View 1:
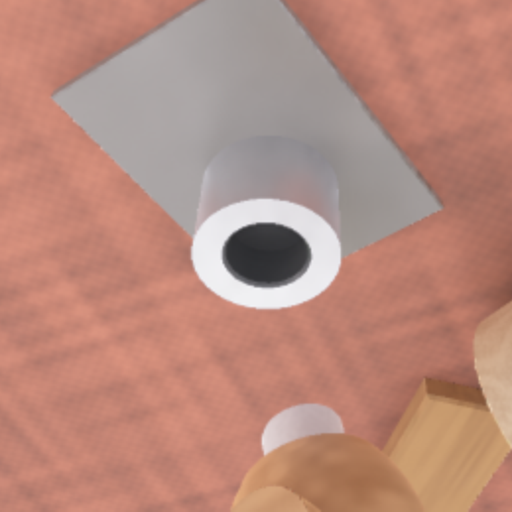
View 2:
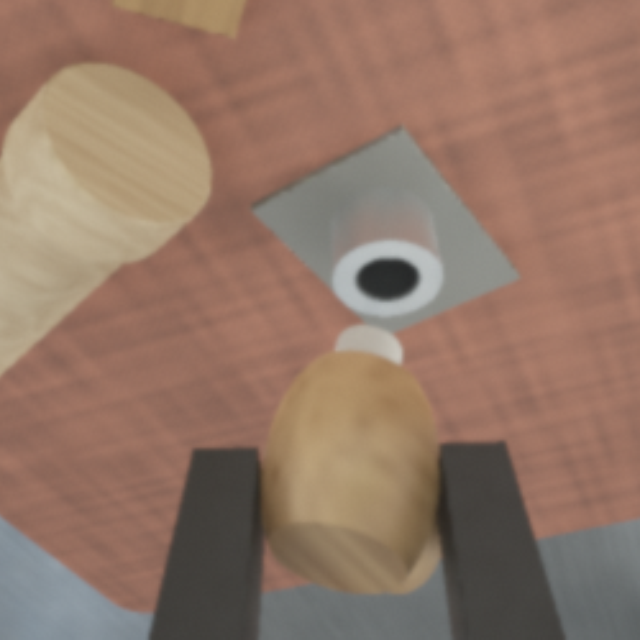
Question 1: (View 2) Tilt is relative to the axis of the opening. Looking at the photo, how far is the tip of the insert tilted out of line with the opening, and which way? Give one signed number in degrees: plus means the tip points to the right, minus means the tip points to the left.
11°
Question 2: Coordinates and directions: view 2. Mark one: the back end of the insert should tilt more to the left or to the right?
right
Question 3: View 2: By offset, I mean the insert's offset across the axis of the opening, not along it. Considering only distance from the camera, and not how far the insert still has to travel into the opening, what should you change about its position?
Move it farther from the camera
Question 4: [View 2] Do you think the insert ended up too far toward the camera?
Yes
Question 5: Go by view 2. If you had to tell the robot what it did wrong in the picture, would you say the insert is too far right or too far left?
I'd say it's too far left.
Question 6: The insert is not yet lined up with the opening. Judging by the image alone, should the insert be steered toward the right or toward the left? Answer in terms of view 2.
Toward the right
